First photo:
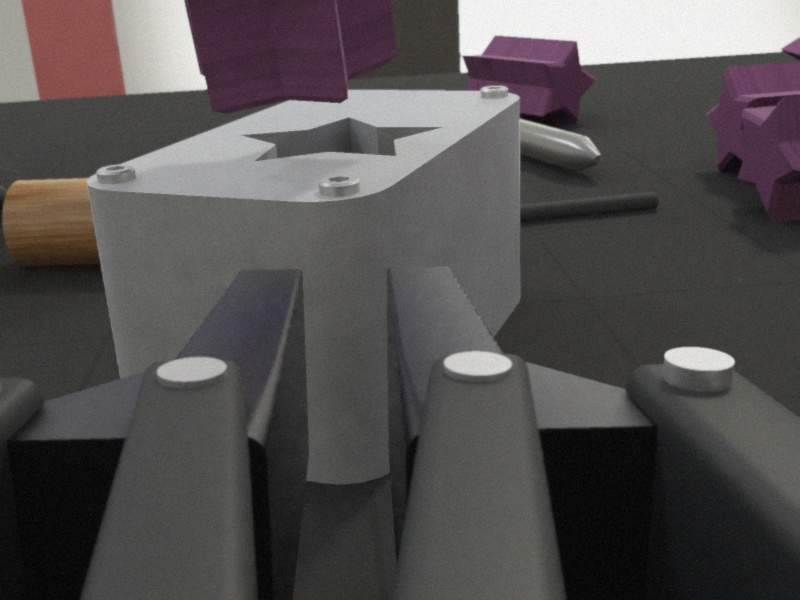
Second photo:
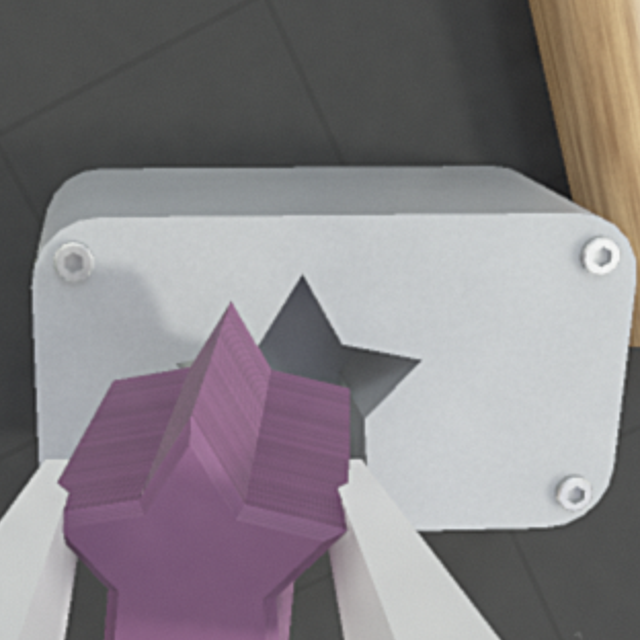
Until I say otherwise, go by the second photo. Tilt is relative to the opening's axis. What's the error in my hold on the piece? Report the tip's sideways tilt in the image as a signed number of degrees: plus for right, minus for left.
10°

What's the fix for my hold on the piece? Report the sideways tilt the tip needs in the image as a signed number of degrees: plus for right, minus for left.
-10°

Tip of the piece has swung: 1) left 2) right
2

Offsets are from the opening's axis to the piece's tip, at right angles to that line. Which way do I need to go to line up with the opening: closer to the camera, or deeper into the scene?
Deeper into the scene.

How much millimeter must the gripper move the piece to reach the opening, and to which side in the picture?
9.1 mm to the right
